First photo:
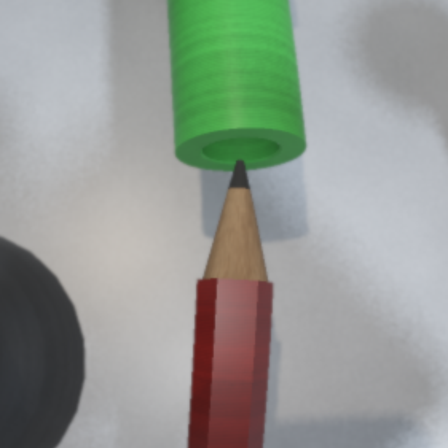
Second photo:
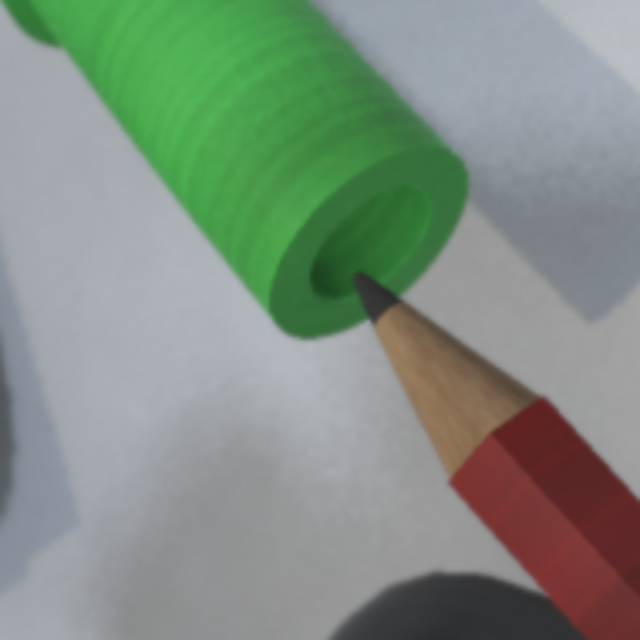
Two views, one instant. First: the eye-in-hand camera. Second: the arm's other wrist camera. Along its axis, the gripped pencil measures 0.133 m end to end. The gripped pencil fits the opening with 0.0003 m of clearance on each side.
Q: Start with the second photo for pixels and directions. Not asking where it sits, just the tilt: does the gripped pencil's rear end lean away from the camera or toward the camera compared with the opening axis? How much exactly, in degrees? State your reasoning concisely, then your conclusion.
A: Leading end at [356, 275]
20 mm back along its center line: [554, 503]
If it were straight, that would be at [553, 490]
The difference has a component of 12.6 px away from the camera
At about 4.65 px/mm, that's 12.6 / 4.65 = 2.7 mm
Its rear end leans asin(2.7 / 20) = 8° that way, so its leading end points toward the camera
So: Away, 8°
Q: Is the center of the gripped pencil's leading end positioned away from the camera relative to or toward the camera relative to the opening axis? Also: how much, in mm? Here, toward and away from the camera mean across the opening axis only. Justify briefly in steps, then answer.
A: The second photo: leading end at [356, 275], opening at [372, 246]
The first photo: leading end at [240, 160], opening at [240, 151]
Let g be the gap along the axis, d the offset away from the second photo's camera, and s the offset to the right in the second photo
s ≈ -2.1 mm
In the second photo it looks 0.7 mm out along the axis: 0.87 g + 0.49 d + 0.01 s = 0.7
In the first photo it looks -0.2 mm across the axis (right is positive): -0.57 d + 0.82 s = -0.2
Solving: g = 2.3 mm, d = -2.7 mm
So: Toward, 2.7 mm
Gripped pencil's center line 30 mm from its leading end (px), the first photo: [228, 403]
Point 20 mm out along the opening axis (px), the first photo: [250, 304]
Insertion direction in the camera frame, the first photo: [-0.03, -0.99, 0.11]
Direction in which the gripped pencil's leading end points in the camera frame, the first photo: [0.05, -1.00, -0.01]
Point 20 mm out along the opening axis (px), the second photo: [561, 450]
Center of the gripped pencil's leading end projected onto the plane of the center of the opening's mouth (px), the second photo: [336, 252]
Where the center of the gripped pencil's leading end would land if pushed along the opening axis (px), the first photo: [238, 142]
